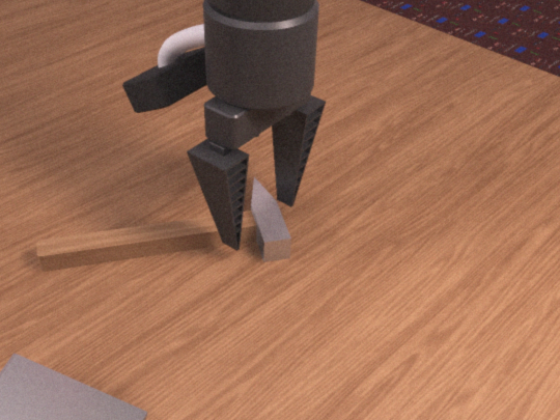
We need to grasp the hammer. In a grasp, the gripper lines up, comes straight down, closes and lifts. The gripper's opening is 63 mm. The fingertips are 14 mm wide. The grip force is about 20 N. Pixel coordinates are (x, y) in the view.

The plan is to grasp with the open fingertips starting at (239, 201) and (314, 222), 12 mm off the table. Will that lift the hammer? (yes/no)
yes
